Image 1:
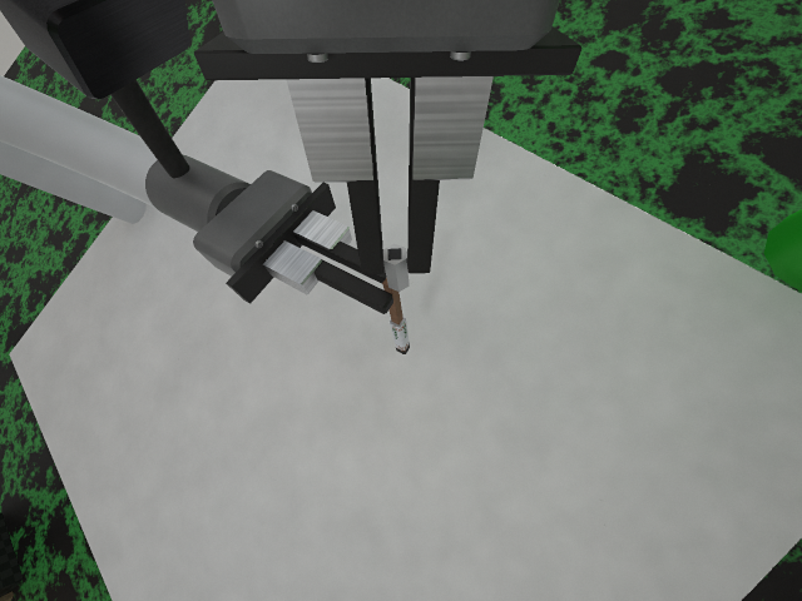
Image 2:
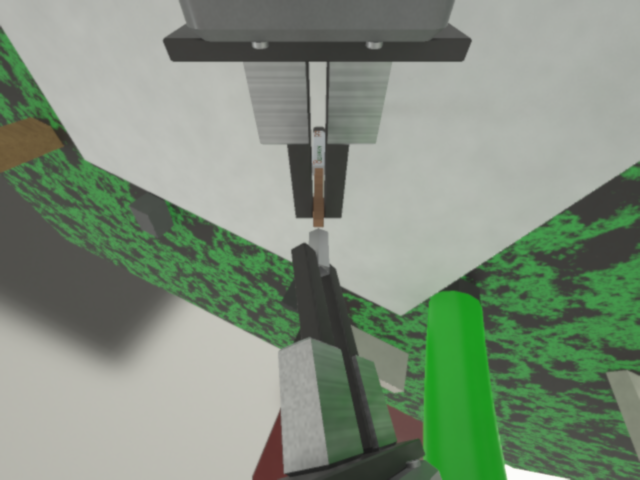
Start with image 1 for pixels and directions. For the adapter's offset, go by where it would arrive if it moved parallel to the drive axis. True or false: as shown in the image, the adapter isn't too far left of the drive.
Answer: True

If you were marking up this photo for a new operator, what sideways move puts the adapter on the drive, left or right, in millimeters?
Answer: Left, 4.9 mm

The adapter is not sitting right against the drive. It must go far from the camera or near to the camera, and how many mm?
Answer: Far from the camera, by 3.8 mm.

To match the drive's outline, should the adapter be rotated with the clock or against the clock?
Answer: with

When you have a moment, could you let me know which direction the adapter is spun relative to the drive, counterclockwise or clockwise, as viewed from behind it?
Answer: Counterclockwise
